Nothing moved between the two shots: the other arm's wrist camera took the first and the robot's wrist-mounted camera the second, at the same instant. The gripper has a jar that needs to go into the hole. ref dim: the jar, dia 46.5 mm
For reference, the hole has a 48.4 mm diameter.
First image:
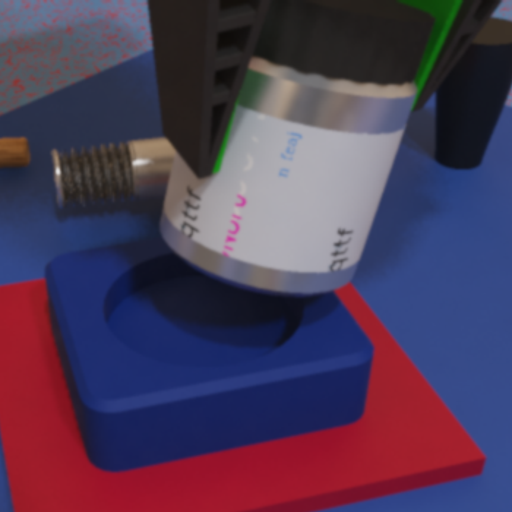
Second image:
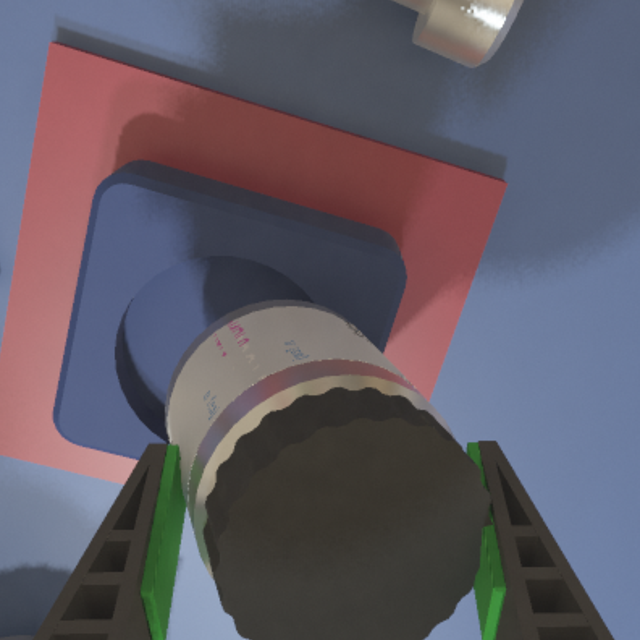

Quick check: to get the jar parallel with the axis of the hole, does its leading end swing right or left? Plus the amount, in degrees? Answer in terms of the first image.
12° right

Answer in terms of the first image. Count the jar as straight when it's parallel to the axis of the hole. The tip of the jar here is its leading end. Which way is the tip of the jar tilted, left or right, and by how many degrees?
Left, 12 degrees

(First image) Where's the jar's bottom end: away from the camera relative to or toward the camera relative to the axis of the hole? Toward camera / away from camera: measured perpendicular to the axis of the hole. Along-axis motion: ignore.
Away

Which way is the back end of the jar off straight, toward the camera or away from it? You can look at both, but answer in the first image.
Away from the camera, by 9°.

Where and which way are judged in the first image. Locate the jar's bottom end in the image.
x=254, y=252

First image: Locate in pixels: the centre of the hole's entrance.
x=202, y=303

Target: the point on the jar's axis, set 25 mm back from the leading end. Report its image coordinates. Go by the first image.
x=283, y=151

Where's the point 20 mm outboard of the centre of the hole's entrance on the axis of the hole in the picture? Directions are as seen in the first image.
x=203, y=232

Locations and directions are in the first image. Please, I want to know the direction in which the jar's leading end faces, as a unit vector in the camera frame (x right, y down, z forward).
[-0.19, 0.85, 0.49]

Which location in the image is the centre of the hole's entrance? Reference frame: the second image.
x=225, y=362

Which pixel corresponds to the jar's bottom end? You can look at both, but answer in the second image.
x=276, y=403

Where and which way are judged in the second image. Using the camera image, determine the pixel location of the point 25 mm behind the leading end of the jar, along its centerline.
x=305, y=454

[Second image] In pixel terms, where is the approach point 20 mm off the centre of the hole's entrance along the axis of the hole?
x=215, y=399

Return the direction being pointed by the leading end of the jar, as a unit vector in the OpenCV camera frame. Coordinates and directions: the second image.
[-0.30, -0.36, 0.88]

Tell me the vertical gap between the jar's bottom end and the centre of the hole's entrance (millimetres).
12.6

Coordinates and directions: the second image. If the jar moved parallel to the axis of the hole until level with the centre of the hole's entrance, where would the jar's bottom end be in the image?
x=278, y=380

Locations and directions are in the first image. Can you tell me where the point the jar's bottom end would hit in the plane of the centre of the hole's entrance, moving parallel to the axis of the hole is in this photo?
x=252, y=296
